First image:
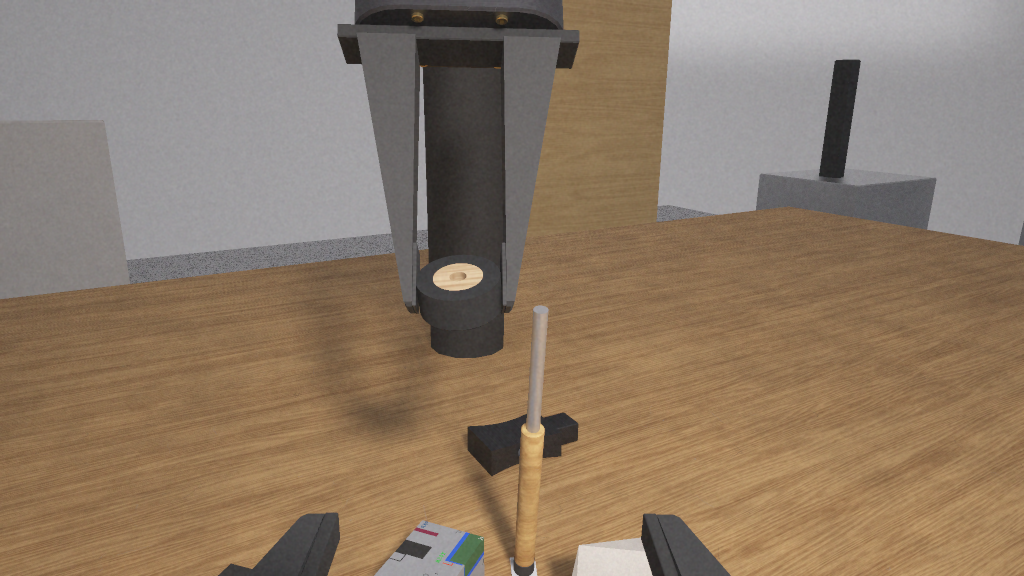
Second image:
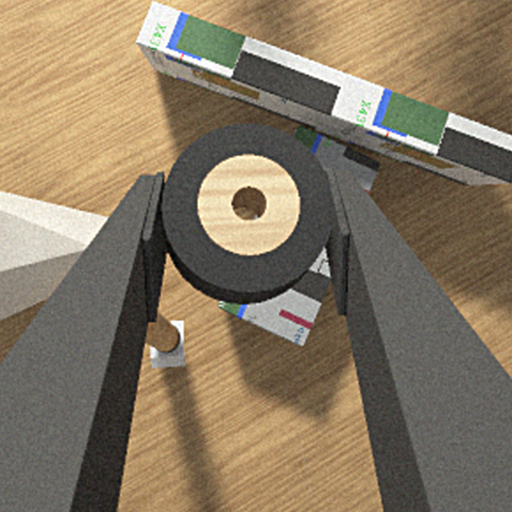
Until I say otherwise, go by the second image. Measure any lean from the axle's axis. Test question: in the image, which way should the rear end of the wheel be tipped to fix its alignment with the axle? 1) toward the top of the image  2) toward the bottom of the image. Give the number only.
2
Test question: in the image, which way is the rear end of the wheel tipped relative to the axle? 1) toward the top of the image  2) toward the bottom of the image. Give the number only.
1
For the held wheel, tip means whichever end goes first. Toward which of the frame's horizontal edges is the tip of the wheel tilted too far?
Toward the bottom edge
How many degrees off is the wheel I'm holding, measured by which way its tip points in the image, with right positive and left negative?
-5°
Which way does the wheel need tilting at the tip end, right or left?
Right
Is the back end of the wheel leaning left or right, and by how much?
Right, 5°
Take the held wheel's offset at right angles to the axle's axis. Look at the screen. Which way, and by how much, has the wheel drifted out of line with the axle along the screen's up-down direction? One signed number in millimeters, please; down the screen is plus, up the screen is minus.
-10.6 mm
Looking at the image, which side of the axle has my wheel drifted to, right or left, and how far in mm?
Right, 32.5 mm
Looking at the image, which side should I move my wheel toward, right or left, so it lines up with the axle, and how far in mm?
Left, 32.5 mm
